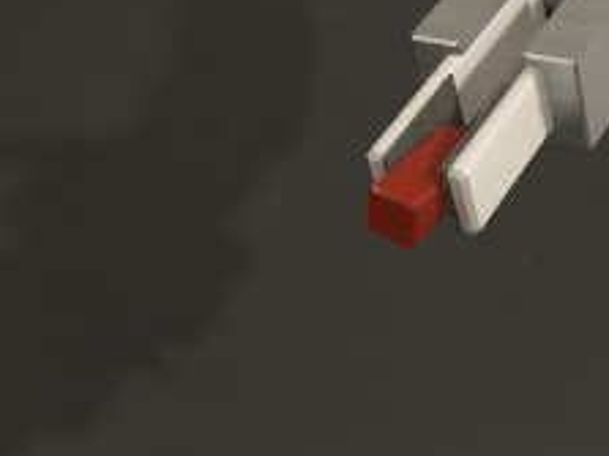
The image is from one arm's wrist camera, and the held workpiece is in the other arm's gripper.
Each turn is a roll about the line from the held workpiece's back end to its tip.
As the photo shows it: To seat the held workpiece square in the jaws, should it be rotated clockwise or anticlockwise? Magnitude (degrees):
12 deg anticlockwise
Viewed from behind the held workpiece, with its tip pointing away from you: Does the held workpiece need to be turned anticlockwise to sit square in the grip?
No
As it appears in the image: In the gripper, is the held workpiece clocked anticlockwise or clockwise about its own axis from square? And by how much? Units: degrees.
12 deg clockwise
